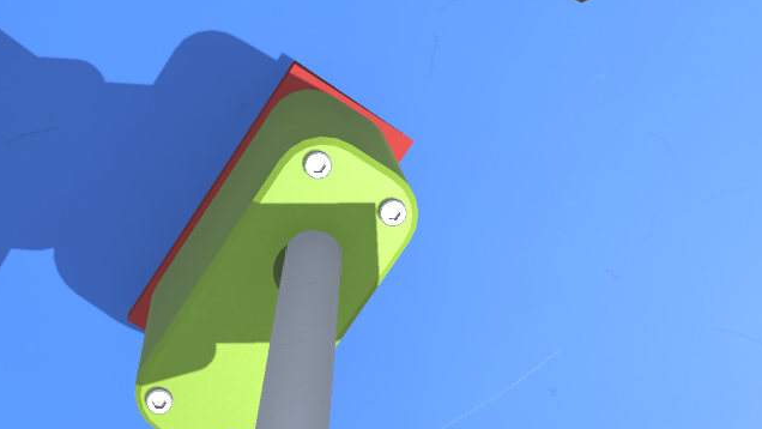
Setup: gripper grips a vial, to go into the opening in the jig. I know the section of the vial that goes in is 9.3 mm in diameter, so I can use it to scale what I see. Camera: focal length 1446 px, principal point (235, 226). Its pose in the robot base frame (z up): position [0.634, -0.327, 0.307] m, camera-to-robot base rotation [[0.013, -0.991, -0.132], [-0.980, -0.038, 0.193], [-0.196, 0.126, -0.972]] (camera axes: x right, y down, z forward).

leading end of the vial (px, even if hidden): (313, 254)
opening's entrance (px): (306, 271)
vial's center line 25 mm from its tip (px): (305, 318)
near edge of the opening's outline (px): (300, 239)
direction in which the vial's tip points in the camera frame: [0.10, -0.36, 0.93]
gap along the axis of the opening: 2.3 mm
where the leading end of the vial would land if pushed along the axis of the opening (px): (313, 250)
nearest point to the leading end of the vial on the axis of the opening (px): (307, 275)

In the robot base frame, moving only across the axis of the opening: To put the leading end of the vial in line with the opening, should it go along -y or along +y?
+y

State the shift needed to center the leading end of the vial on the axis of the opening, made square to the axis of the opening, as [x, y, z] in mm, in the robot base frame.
[-3.6, 1.1, -0.2]

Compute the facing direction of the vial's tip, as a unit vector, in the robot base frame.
[0.24, 0.10, -0.97]

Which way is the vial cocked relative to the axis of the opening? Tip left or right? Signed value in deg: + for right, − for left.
7

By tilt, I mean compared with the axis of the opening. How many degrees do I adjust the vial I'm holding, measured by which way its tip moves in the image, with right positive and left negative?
-7°

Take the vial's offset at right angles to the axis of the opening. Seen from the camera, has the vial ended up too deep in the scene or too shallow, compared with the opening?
Too shallow

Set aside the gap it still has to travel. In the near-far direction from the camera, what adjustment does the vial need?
Move it farther from the camera.

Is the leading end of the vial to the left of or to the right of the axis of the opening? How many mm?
1.7 mm right

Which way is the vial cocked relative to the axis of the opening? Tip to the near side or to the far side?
near side

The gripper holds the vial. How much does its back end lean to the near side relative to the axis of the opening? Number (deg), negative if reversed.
-6
